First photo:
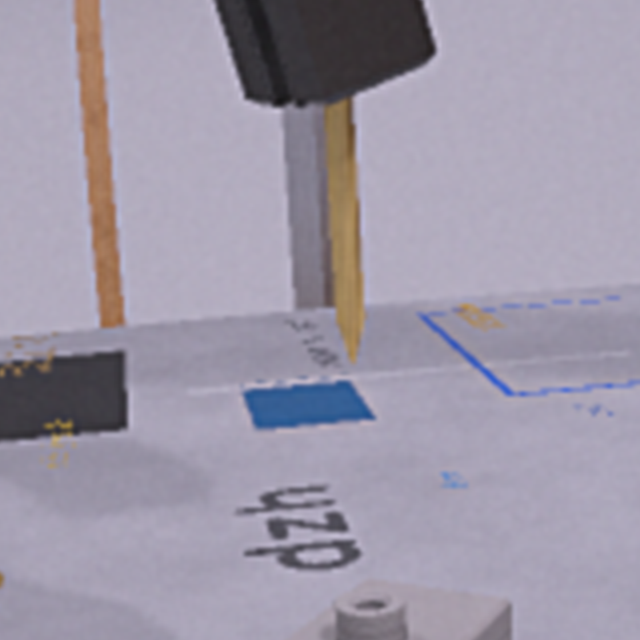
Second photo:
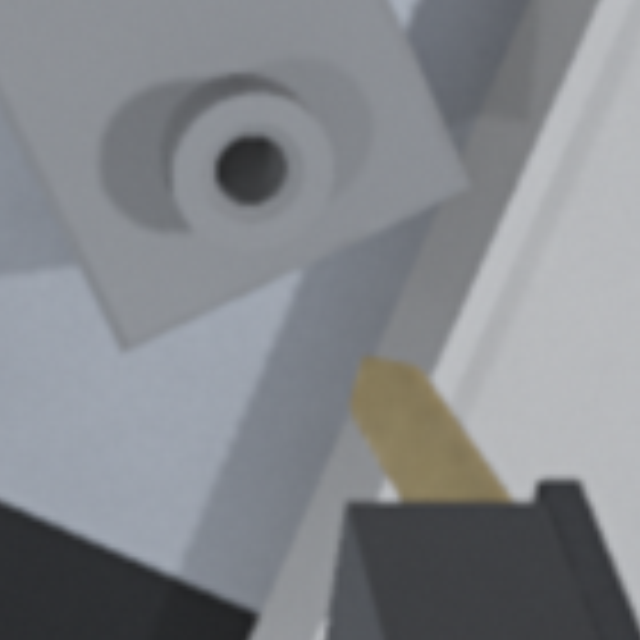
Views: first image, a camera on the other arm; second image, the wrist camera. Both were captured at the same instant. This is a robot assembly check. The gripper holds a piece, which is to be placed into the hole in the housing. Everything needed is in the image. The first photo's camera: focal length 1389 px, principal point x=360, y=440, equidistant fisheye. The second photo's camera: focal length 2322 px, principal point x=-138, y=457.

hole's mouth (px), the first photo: x=370, y=601
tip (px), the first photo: x=353, y=362
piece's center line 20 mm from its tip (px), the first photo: x=346, y=246
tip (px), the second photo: x=366, y=360
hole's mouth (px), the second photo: x=253, y=173
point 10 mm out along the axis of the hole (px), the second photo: x=273, y=205
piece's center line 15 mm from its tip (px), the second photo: x=421, y=446
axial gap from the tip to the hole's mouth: 44.2 mm
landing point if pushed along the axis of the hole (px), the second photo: x=254, y=184
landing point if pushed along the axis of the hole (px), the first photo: x=366, y=602
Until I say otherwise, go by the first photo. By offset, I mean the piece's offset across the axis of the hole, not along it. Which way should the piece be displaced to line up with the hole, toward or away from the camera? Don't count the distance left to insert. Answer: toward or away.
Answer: away
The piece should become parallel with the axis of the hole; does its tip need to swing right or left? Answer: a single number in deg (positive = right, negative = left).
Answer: 0
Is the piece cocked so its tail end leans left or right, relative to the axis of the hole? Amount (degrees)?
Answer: 0 degrees
